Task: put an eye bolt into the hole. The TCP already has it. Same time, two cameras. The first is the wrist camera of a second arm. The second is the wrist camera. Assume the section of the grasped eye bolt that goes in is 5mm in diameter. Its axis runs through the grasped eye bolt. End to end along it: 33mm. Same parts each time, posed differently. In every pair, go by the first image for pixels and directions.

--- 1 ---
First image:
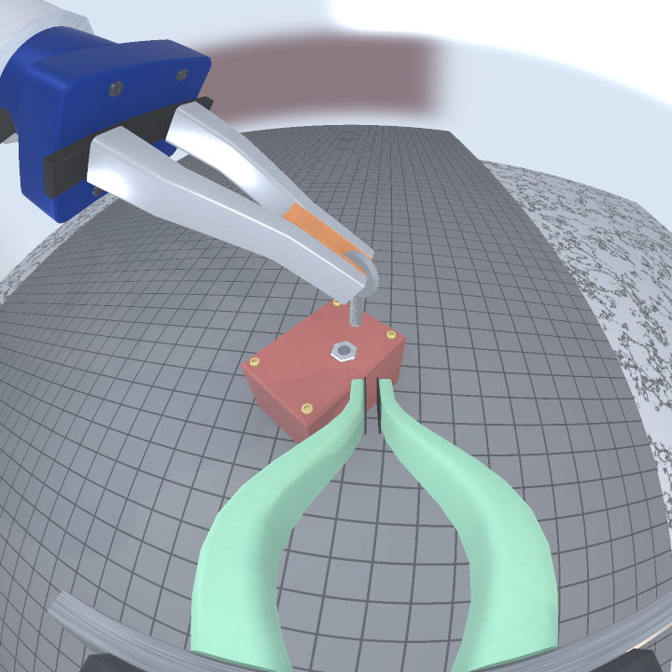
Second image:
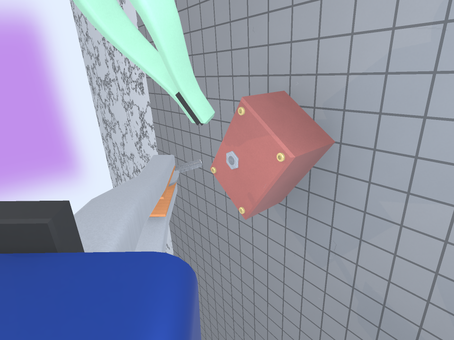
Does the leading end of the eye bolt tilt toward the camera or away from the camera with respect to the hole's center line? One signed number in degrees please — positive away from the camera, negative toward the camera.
1
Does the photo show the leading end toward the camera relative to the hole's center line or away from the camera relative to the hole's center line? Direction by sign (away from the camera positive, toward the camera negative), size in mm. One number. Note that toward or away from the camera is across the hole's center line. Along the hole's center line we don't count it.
-3

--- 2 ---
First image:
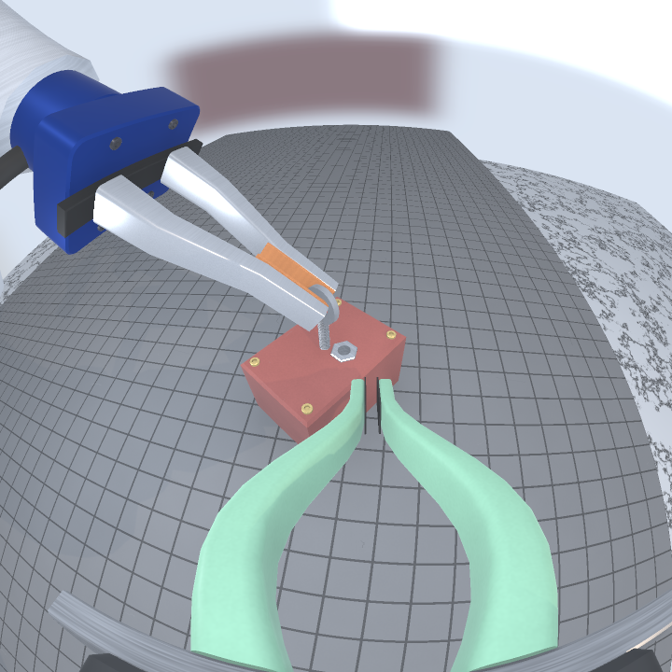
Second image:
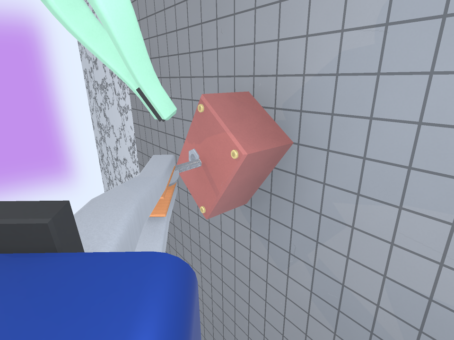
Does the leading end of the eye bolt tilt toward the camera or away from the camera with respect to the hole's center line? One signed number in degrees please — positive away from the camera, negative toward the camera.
-3
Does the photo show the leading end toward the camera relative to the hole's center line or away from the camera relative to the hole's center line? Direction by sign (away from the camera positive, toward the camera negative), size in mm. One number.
2

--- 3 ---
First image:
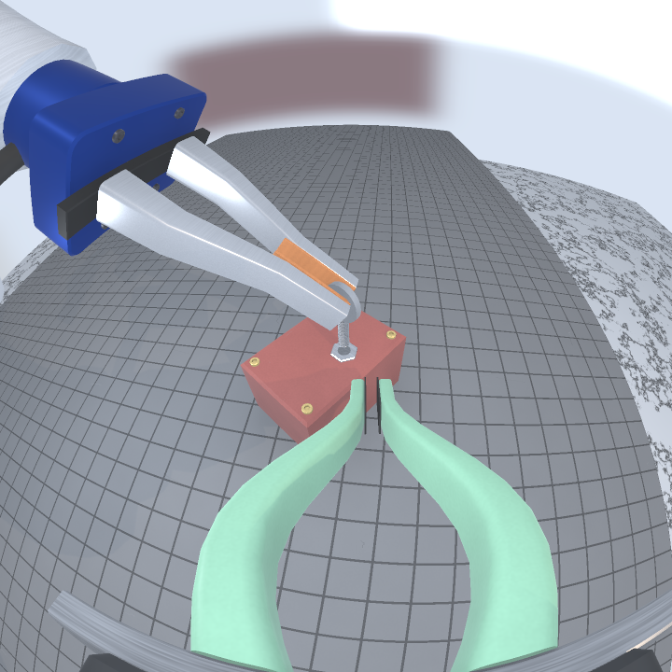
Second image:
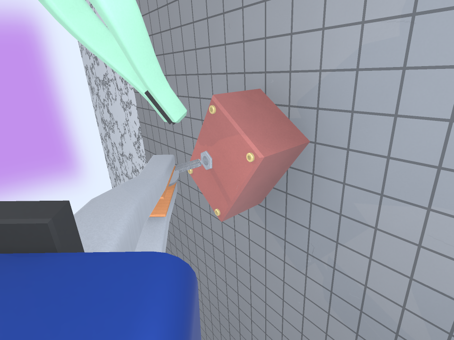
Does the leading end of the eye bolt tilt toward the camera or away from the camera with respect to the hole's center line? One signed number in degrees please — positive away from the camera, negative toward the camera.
0
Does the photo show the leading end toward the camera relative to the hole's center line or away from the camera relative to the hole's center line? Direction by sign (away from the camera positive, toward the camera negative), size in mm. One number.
0

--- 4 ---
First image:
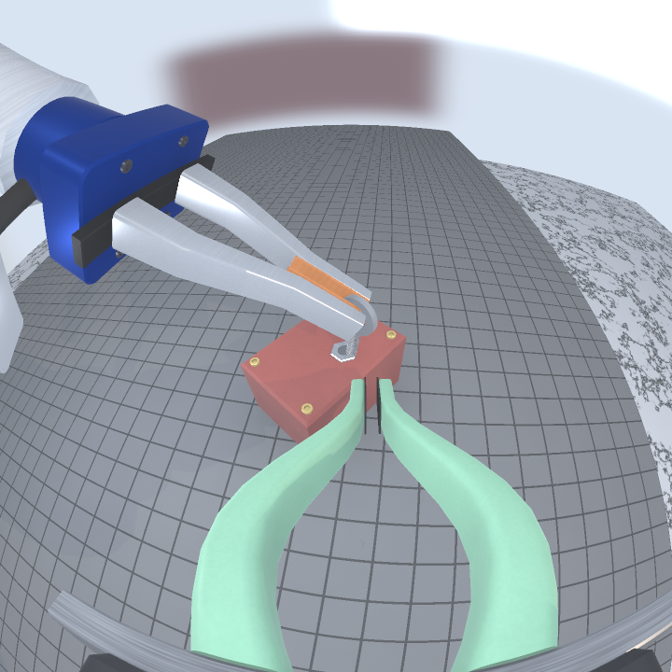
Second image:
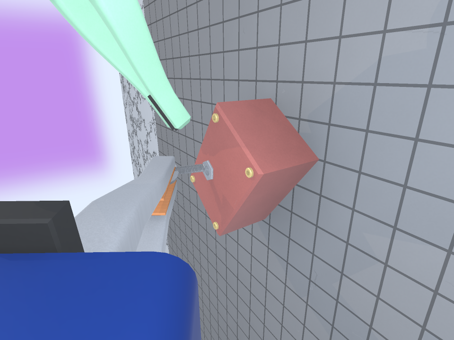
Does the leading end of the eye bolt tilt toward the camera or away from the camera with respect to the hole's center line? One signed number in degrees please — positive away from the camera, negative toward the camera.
4
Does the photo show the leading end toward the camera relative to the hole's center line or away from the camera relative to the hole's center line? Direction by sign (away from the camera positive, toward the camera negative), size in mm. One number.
-1

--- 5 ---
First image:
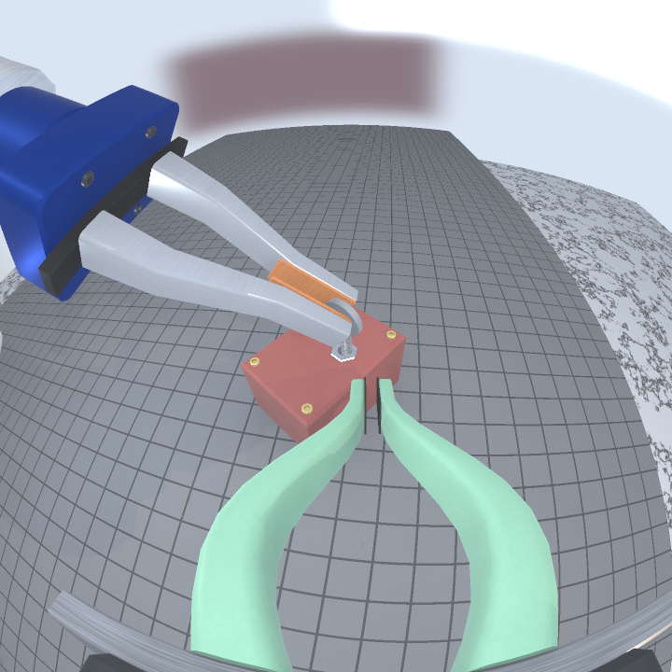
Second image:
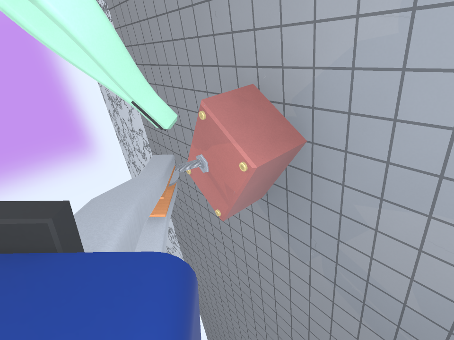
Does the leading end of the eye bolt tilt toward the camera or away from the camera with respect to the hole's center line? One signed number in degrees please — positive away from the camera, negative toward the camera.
8
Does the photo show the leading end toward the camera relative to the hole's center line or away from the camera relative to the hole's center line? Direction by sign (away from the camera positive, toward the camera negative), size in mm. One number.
-1
